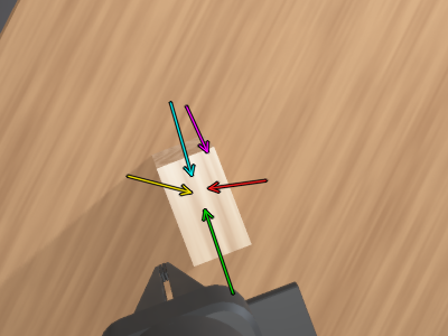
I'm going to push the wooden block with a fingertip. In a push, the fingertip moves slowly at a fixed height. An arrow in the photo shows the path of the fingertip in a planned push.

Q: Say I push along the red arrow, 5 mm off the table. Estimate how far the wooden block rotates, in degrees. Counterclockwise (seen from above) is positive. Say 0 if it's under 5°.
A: 0
